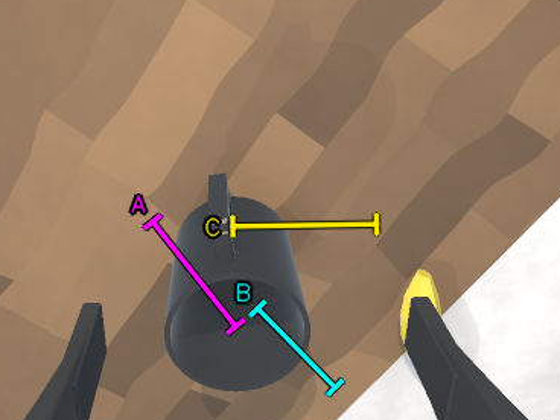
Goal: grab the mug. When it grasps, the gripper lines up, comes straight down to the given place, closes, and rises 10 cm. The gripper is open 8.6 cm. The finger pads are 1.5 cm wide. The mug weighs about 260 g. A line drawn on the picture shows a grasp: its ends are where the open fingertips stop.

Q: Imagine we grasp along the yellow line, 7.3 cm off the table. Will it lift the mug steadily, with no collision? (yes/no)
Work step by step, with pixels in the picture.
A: Open fingertips: [232, 226] and [376, 224]
Way in: a finger hits the mug at [225, 250].
Answer: no
